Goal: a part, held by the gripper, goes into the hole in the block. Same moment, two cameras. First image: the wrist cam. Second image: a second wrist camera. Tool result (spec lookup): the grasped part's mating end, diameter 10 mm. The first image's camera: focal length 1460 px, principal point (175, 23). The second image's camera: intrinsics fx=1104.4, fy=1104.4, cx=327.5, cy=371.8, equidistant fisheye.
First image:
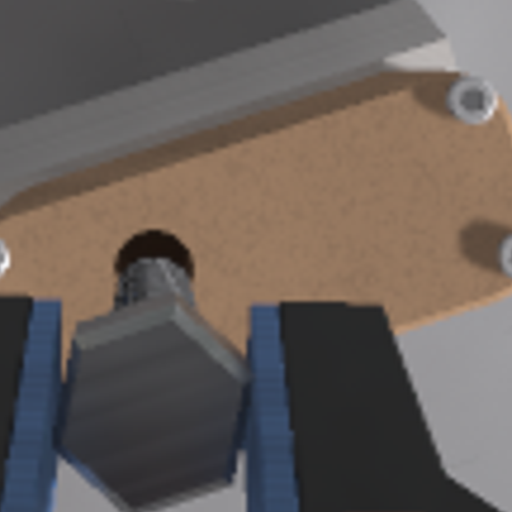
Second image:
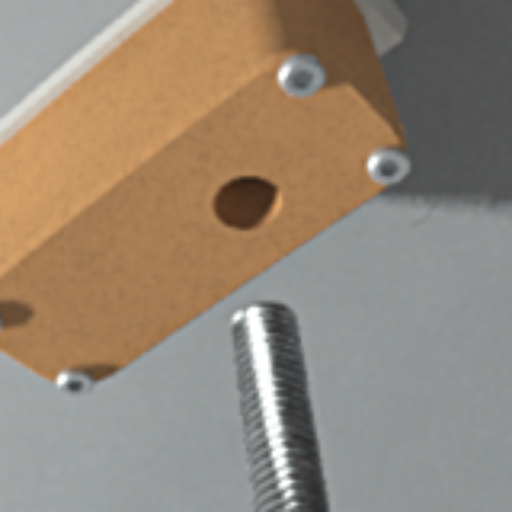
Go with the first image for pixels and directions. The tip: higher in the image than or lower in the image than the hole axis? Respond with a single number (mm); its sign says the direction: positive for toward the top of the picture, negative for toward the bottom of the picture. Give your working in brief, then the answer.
Tip at (154, 296), hole at (153, 270)
Gap along the axis ≈ 27.5 mm
Pushed straight in, it lands at (155, 266)
Its miss has a component of 4.3 px toward the top of the picture
Scale that way ≈ 7.13 px/mm
Offset = 4.3 / 7.13 = 0.6 mm
So: 0.6
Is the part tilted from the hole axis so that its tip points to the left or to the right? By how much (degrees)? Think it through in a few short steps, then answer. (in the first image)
Tip at (154, 296)
50 mm back along its center line: (153, 386)
If it were straight, that would be at (151, 385)
The difference has a component of 1.5 px to the right
At about 11.21 px/mm, that's 1.5 / 11.21 = 0.1 mm
Its tail end leans asin(0.1 / 50) = 0° that way
So: 0°
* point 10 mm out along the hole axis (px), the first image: (153, 281)
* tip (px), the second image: (264, 323)
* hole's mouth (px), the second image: (247, 203)
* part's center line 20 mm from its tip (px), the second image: (279, 427)
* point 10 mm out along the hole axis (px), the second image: (252, 242)
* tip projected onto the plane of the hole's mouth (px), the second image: (247, 206)
